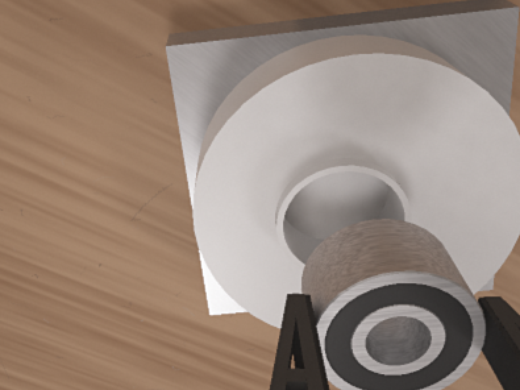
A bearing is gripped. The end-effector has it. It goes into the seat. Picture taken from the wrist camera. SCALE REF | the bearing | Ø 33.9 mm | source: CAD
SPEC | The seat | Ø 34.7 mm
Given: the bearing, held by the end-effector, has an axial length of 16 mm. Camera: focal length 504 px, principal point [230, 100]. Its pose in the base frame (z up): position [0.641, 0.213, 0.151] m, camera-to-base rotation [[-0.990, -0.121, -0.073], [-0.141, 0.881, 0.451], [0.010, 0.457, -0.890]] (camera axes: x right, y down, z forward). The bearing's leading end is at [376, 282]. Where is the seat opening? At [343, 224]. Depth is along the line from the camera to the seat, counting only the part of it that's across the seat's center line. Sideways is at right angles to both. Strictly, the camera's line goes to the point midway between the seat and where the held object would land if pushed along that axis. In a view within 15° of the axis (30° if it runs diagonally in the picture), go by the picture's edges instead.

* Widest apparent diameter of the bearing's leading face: 152 px
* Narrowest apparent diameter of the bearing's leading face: 118 px
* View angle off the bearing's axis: 43.7°
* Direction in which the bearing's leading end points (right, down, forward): [0.01, -0.37, 0.93]
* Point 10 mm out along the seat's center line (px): [351, 247]
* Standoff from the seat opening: 29.9 mm
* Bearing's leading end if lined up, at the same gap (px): [370, 302]
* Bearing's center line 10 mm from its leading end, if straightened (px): [389, 315]
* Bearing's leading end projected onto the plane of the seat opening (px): [347, 207]
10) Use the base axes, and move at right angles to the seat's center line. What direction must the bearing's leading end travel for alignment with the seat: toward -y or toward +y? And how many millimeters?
5.8 mm +y
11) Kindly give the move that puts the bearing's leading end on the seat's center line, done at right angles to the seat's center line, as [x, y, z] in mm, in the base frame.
[-0.2, 5.8, 0.6]
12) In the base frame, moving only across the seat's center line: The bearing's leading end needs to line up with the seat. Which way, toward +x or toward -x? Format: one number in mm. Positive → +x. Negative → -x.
-0.2
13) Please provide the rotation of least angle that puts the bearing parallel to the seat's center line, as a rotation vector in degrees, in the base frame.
[0, 0, 0]
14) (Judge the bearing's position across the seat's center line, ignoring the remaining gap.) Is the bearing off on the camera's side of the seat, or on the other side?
the camera's side
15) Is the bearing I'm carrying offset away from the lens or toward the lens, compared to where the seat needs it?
It's offset toward the lens.
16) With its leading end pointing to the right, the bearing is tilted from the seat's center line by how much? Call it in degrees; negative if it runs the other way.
0.5
